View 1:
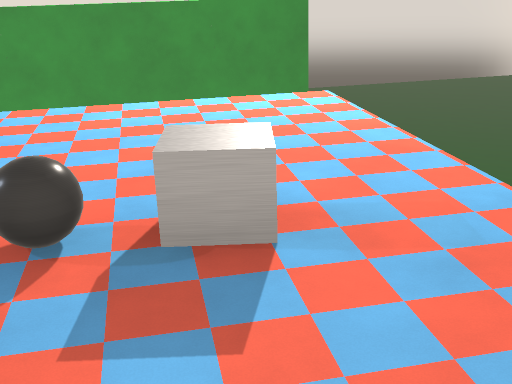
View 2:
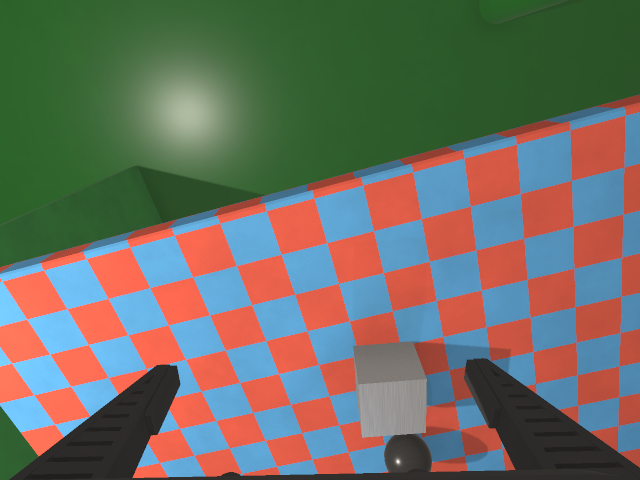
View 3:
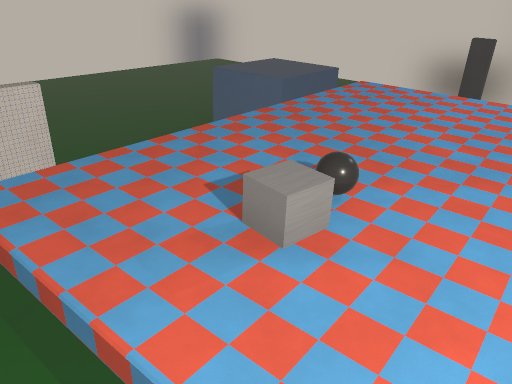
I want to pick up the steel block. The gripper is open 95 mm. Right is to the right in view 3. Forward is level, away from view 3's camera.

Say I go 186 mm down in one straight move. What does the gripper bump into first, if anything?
Nothing
